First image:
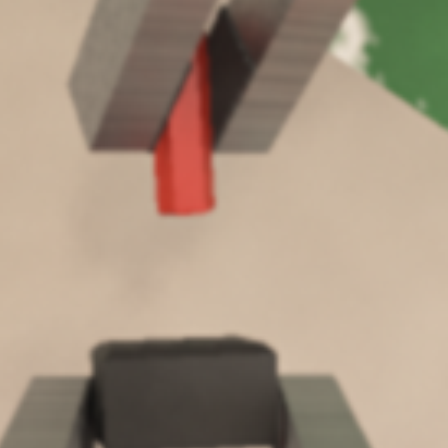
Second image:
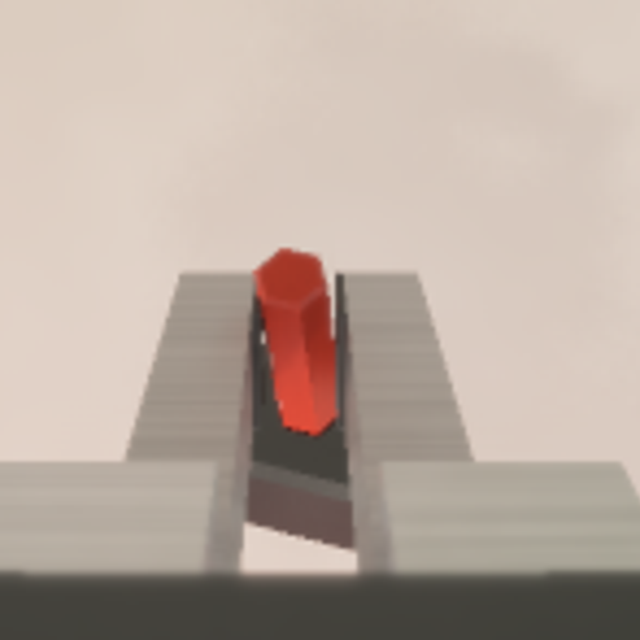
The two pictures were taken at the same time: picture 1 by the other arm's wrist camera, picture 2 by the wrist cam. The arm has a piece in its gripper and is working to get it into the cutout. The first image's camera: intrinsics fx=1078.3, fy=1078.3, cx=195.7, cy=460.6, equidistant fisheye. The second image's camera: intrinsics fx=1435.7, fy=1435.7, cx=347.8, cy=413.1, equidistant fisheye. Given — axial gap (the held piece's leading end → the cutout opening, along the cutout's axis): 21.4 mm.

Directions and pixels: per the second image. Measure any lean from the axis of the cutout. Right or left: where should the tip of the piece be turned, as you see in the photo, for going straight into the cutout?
left
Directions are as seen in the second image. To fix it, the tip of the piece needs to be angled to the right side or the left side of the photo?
It needs to be angled to the left side.
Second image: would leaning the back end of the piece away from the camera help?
yes
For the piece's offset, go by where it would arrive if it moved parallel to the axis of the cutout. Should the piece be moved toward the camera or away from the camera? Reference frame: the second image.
away from the camera
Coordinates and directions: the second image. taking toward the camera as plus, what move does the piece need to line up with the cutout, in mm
-13.8 mm
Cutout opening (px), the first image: [158, 342]
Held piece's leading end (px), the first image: [186, 213]
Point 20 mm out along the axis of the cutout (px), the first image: [154, 226]
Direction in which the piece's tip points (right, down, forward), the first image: [0.06, 0.95, 0.30]
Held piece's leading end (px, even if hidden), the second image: [309, 406]
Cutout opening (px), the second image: [309, 409]
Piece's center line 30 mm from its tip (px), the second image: [292, 294]
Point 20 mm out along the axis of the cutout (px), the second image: [312, 334]
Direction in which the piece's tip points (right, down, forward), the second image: [0.04, 0.45, 0.89]
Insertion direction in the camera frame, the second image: [-0.04, 0.55, 0.83]
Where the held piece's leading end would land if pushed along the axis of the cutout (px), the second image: [306, 483]
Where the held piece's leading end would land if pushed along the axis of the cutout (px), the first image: [190, 345]
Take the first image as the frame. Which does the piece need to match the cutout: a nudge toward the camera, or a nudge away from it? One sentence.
It needs a nudge away from the camera.
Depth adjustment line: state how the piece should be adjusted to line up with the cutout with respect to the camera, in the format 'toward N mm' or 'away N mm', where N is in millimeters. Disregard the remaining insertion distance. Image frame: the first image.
away 12.7 mm
